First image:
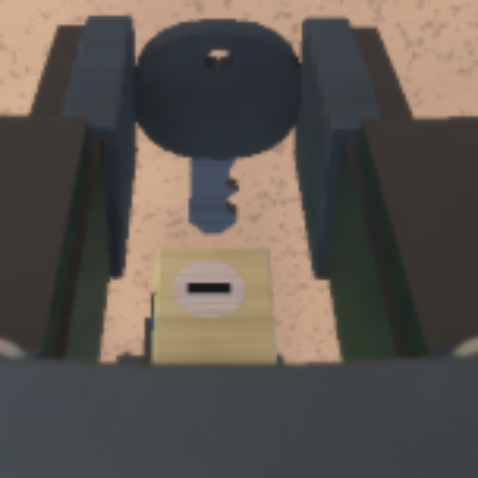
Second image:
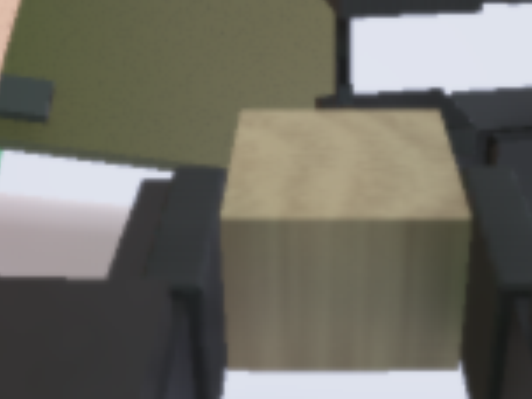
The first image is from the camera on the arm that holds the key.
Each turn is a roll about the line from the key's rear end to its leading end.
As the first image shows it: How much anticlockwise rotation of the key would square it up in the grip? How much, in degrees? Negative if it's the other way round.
0
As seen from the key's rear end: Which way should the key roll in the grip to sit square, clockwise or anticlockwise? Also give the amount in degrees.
0°
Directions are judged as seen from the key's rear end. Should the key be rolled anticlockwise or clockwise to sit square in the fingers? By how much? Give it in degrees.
0°
